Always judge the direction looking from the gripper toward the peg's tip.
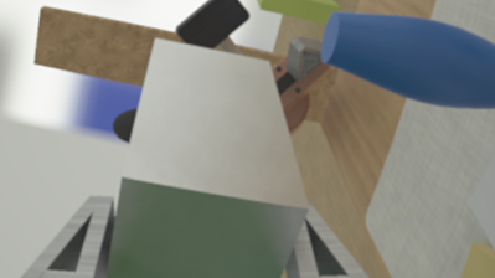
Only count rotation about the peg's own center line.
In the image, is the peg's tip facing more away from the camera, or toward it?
away

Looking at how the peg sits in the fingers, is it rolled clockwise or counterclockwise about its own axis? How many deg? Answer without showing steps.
clockwise, 11°
